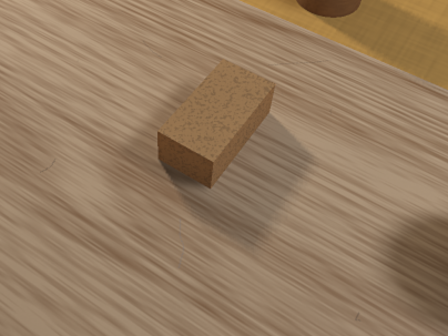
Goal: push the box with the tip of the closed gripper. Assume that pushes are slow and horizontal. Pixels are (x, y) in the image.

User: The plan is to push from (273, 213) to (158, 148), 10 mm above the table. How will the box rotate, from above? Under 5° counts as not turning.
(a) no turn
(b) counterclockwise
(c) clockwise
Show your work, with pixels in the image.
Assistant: In the image, it goes mostly left.
The center of mass is at (217, 121).
The push's line passes below the center of mass.
Pushing left, below the center of mass, turns it clockwise.
Answer: c
